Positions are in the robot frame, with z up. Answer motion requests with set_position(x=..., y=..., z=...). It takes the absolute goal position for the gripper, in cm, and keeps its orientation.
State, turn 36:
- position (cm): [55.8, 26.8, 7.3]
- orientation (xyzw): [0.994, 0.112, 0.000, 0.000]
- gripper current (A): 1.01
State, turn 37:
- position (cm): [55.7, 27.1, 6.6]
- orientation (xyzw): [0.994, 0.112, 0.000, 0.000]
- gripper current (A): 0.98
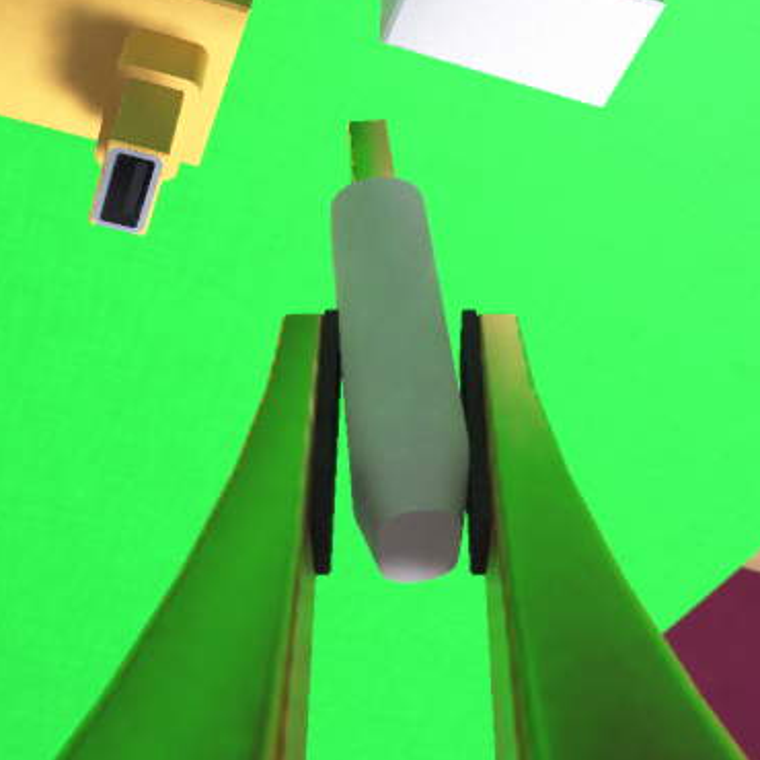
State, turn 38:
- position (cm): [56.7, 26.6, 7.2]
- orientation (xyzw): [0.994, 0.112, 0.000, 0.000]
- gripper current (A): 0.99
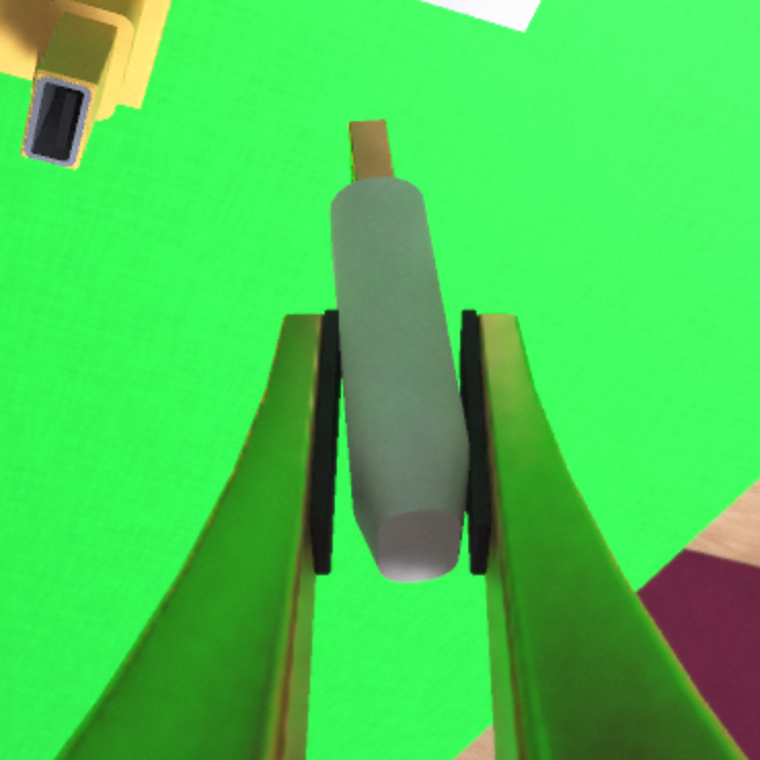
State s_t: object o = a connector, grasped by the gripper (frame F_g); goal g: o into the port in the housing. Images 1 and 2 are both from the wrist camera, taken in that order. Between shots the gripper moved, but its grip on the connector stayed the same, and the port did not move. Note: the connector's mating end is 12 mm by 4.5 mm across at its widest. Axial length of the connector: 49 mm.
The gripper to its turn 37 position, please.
set_position(x=55.7, y=27.1, z=6.6)
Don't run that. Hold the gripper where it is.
set_position(x=56.7, y=26.6, z=7.2)
